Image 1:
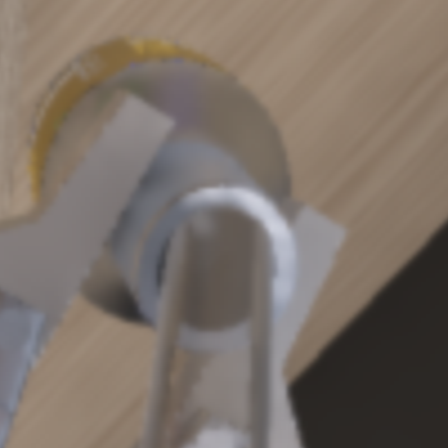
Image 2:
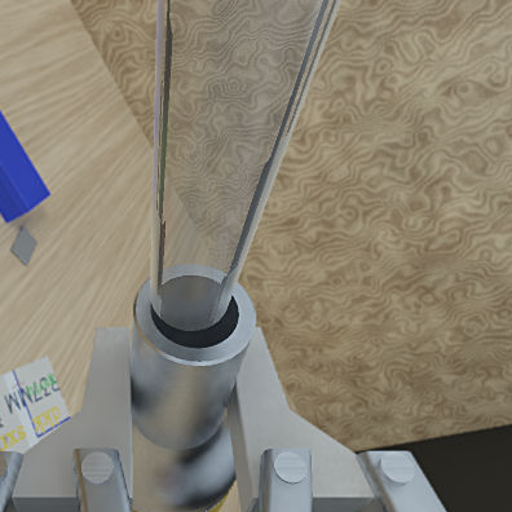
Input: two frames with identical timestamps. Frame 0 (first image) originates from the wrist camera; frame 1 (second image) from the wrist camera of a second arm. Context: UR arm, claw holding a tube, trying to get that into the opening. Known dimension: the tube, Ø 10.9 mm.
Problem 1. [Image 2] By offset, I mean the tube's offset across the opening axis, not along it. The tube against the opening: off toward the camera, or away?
away
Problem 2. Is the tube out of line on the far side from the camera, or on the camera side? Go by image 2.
On the far side from the camera, 1.2 mm.
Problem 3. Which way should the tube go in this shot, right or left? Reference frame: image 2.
It should go right.
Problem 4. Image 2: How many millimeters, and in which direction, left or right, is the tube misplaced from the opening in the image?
1.1 mm, left
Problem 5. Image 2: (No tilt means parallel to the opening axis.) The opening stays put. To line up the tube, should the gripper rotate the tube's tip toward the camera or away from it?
Rotate the tip 13° toward the camera.
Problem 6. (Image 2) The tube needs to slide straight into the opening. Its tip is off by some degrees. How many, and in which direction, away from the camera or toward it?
13 degrees, away from the camera.
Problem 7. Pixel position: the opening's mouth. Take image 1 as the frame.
[216, 271]
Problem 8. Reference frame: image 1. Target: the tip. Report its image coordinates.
[220, 258]
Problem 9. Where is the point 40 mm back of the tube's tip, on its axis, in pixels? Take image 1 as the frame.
[206, 424]
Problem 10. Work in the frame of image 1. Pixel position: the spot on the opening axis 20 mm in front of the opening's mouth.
[243, 311]
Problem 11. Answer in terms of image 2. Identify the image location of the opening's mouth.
[194, 310]
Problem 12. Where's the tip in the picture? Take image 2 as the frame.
[189, 293]
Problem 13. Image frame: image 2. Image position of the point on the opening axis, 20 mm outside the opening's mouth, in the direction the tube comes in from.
[214, 207]
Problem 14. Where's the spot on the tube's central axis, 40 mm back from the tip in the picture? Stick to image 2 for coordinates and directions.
[231, 74]
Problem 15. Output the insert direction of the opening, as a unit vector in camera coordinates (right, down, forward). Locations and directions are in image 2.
[0.00, 0.58, 0.82]
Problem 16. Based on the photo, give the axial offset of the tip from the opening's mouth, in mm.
2.0 mm
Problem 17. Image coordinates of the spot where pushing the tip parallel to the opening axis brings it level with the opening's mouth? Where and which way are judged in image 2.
[188, 301]
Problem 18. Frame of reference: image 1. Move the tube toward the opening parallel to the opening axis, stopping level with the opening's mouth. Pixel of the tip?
[217, 254]
